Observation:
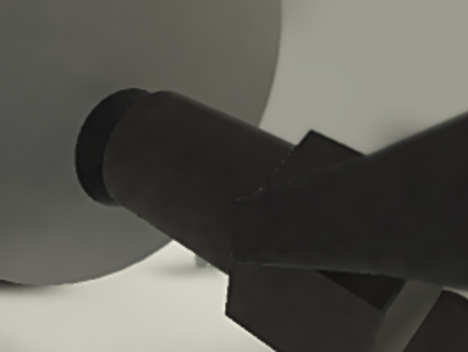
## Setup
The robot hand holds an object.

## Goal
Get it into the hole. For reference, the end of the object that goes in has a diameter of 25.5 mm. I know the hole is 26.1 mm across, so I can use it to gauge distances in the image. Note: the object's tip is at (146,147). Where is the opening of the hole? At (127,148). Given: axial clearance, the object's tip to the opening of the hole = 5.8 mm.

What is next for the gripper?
Tilt the object's back end 6° up in the image and 7° towards the camera, pivoting on its leading end. Move the object 1.7 mm down in the image. Then push it straight in.

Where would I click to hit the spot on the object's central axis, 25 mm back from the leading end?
(239,197)

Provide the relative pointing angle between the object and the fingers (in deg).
31°

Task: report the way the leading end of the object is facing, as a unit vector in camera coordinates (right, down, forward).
[-0.71, -0.50, 0.50]

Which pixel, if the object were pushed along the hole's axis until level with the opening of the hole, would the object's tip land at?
(130,141)

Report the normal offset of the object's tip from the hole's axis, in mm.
1.8 mm
